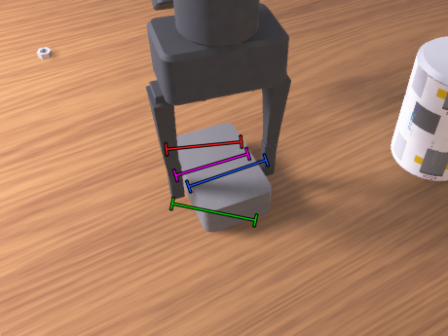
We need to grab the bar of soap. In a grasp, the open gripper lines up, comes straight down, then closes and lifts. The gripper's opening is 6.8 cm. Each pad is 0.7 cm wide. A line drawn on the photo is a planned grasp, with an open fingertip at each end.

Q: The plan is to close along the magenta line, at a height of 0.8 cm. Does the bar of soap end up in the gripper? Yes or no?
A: Yes
